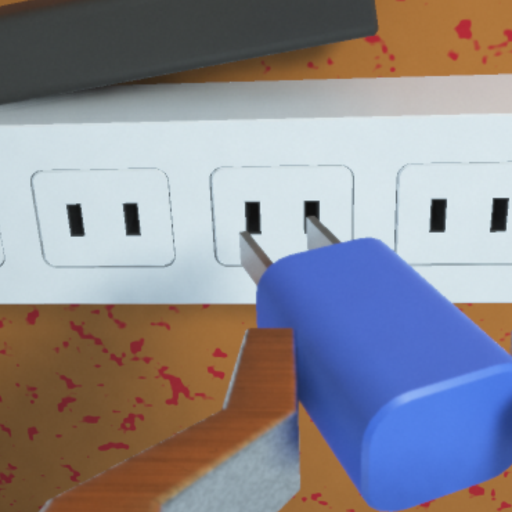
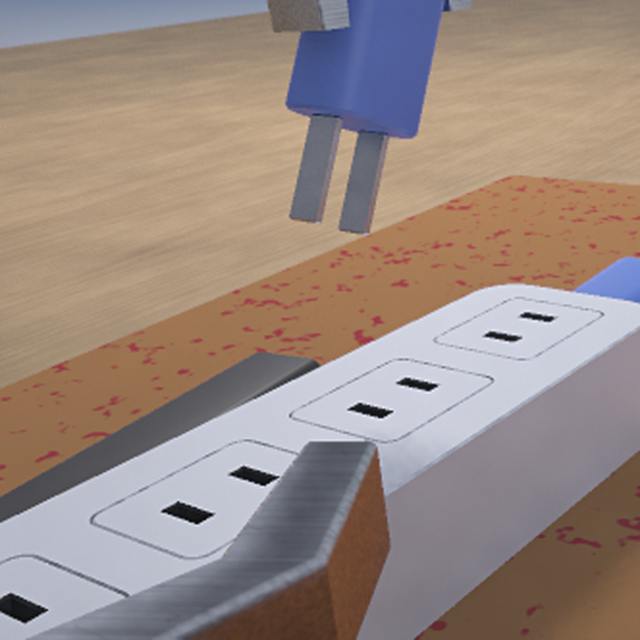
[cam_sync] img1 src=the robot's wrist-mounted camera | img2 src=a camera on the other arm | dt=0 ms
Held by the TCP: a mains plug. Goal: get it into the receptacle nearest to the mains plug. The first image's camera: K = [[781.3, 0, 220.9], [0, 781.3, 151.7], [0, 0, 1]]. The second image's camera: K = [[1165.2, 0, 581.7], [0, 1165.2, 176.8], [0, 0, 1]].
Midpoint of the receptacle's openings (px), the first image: (282, 217)
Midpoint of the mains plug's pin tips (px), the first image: (276, 238)
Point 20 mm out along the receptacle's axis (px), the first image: (281, 265)
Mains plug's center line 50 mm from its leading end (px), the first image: (439, 426)
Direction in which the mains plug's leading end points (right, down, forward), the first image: [-0.33, -0.35, 0.88]
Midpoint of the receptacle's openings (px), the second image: (394, 397)
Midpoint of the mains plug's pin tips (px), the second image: (329, 227)
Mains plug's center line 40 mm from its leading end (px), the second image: (375, 10)
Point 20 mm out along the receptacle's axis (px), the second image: (385, 290)
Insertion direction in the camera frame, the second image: [0.04, 0.97, 0.22]
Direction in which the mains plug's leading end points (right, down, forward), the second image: [-0.18, 0.98, -0.12]
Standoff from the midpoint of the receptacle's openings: 30.1 mm
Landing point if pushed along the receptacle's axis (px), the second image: (344, 386)
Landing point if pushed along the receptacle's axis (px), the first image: (278, 168)
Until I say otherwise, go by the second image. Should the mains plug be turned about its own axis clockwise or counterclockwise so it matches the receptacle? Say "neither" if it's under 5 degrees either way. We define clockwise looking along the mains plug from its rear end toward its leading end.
neither
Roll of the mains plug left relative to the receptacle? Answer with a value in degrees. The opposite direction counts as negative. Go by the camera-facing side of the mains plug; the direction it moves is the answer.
0
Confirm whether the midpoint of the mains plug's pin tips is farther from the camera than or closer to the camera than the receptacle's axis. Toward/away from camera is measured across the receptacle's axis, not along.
Farther
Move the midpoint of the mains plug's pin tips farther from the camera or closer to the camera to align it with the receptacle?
Closer
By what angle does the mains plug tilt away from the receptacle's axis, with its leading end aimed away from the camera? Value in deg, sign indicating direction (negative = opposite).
-17
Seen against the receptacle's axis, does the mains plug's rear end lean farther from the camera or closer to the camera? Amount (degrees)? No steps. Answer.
Farther, 17 degrees
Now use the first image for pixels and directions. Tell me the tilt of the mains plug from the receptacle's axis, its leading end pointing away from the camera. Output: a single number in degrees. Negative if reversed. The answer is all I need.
1
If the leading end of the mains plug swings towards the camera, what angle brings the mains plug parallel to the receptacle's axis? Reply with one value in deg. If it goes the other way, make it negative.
1
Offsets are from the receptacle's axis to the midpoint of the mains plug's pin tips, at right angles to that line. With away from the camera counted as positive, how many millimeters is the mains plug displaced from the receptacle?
-11.6 mm
